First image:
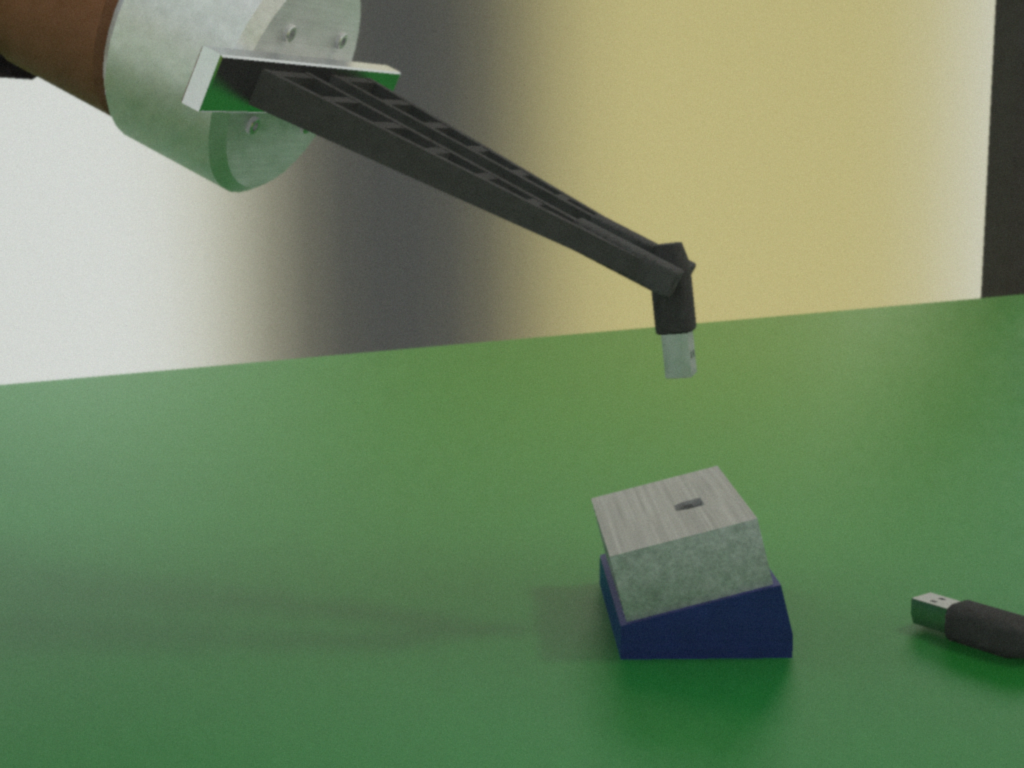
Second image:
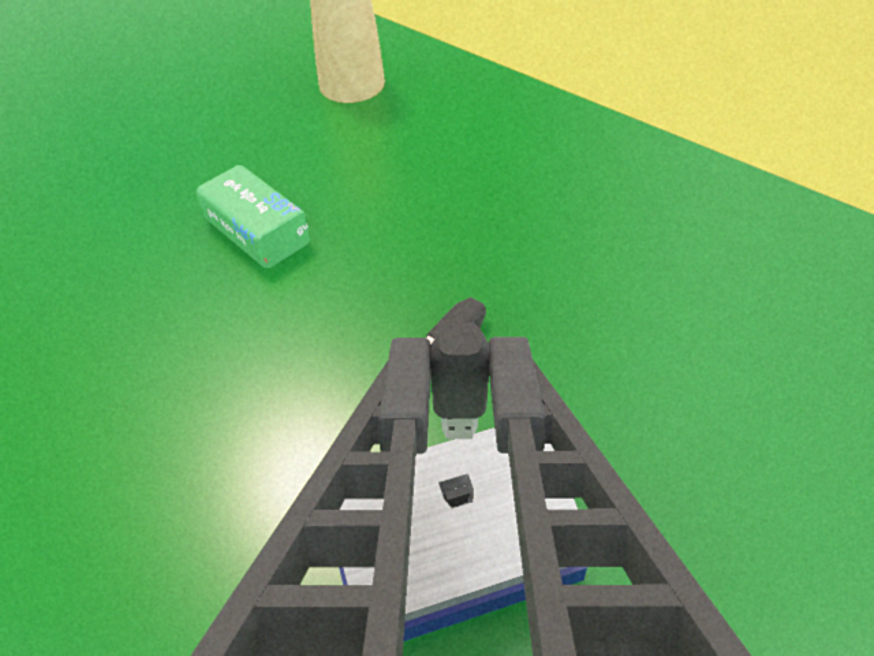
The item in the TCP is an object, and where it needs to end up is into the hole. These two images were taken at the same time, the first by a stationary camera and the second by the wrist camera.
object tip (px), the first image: (680, 376)
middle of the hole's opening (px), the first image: (688, 504)
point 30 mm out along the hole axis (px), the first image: (662, 398)
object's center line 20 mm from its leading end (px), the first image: (673, 301)
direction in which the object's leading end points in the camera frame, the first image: [0.12, 0.98, 0.14]
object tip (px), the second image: (459, 424)
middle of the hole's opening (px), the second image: (457, 491)
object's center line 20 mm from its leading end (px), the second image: (459, 379)
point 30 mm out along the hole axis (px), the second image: (466, 457)
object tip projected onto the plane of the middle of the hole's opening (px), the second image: (450, 469)
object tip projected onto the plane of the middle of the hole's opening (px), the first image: (711, 498)
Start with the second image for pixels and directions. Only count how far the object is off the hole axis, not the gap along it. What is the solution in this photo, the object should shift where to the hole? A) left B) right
B
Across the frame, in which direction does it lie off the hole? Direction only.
left
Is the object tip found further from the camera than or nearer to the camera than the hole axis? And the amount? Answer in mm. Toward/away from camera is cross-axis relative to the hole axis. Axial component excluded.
5.3 mm further
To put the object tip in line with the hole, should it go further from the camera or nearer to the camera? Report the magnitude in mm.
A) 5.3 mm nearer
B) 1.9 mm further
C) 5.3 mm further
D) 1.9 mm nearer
A
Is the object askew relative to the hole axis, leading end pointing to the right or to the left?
right
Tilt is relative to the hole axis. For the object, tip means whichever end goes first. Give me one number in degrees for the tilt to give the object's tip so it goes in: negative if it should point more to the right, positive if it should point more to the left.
+5°
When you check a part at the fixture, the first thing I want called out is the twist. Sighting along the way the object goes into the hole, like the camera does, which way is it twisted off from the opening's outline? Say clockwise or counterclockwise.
clockwise
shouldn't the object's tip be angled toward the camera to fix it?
no
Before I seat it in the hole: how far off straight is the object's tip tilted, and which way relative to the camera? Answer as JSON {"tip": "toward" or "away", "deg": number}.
{"tip": "toward", "deg": 6}
